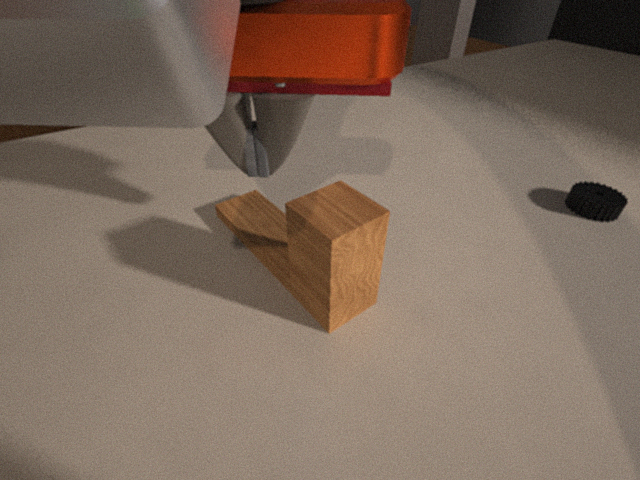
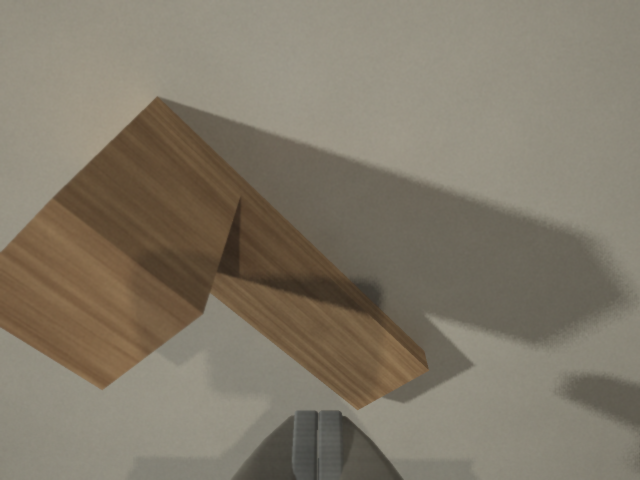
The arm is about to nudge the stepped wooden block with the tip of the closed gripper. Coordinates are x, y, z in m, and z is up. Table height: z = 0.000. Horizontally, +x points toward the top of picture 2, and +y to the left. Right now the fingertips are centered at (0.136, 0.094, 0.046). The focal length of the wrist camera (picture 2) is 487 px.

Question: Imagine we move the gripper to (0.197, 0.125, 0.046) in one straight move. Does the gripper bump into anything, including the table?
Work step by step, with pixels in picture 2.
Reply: Path of the gripper's tip: (318, 425) to (157, 224)
Height above the table: 0.046 m to 0.046 m
After 0.038 m, a finger hits the stepped wooden block at (149, 353).
Answer: Yes

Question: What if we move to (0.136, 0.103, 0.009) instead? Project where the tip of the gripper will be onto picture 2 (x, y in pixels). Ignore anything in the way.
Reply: (290, 329)
